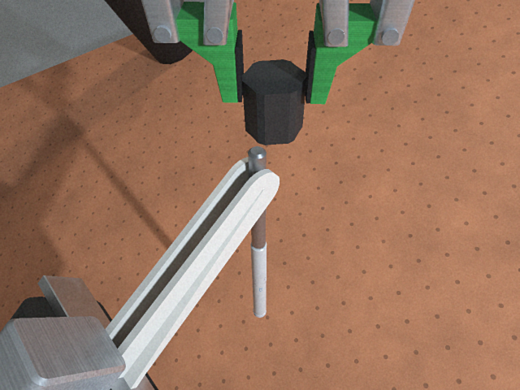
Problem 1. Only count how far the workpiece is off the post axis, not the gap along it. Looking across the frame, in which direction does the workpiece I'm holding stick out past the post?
To the right.

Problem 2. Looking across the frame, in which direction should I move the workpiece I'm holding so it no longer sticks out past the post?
To the left.

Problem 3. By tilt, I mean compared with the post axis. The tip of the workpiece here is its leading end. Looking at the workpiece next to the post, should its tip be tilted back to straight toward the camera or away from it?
Its tip should be tilted back toward the camera.

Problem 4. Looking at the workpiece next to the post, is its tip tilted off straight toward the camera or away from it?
Its tip is tilted off away from the camera.
